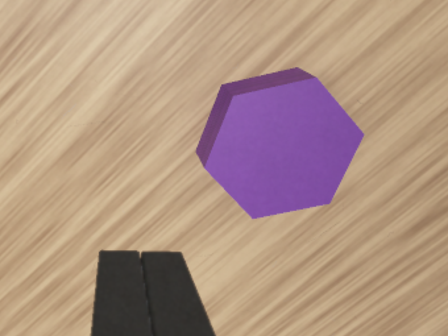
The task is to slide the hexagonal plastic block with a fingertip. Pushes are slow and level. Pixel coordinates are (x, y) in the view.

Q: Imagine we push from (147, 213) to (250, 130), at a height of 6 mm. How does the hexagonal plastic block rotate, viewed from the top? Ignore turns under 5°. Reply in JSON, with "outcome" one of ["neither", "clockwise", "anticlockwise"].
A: {"outcome": "clockwise"}
